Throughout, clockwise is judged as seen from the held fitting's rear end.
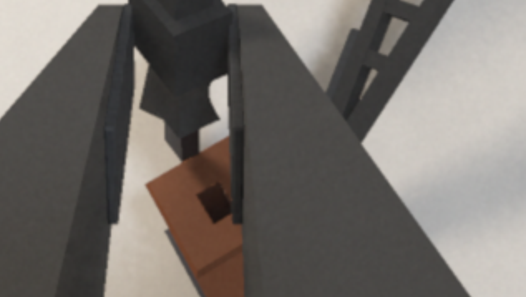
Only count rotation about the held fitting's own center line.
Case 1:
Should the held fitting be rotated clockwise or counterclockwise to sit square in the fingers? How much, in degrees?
Clockwise, 31 degrees
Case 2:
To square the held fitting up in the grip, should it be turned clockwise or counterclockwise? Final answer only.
Clockwise
